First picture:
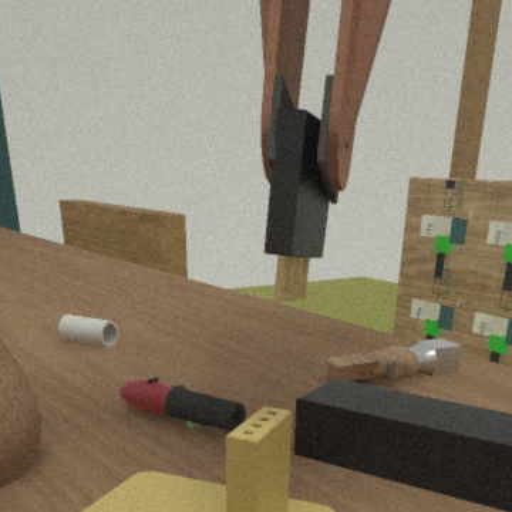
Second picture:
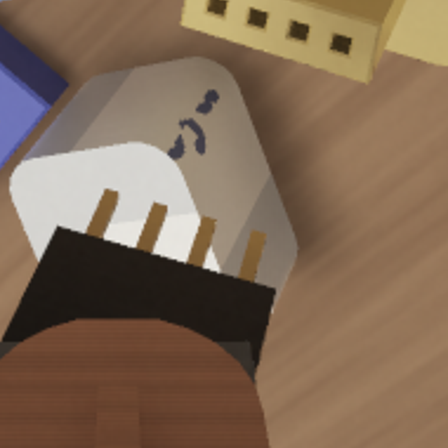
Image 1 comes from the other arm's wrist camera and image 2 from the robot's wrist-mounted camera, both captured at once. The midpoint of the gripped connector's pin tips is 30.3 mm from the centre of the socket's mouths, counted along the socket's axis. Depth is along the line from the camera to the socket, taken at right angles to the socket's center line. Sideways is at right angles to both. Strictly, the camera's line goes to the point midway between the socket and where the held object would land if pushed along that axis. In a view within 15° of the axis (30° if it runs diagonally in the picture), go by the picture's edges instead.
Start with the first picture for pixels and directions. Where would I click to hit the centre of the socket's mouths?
(260, 421)
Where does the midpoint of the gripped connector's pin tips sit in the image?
(290, 300)
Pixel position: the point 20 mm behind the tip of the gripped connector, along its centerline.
(300, 204)
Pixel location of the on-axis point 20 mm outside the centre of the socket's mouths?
(261, 342)
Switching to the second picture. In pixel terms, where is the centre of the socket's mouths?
(277, 25)
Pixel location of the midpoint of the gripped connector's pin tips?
(184, 216)
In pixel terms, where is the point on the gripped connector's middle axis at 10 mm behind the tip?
(160, 282)
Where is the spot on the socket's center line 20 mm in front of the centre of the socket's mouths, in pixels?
(226, 109)
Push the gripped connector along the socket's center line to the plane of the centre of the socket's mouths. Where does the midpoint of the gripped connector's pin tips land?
(266, 75)
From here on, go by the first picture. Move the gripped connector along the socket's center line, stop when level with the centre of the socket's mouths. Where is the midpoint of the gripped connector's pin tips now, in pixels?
(285, 426)
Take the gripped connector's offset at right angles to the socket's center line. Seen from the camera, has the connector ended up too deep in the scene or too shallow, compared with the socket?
Too shallow
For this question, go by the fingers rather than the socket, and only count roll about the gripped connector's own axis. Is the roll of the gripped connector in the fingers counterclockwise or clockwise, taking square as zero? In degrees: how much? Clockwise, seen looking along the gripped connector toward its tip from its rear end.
8 deg clockwise
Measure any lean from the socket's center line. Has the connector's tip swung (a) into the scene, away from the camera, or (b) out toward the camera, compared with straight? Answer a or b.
b
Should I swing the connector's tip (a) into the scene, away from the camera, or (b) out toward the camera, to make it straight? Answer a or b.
a
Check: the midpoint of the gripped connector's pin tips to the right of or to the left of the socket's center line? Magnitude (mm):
6.4 mm right
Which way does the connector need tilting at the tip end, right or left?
Right
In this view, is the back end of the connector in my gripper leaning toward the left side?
No
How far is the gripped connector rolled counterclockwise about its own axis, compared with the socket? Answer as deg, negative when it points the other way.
0
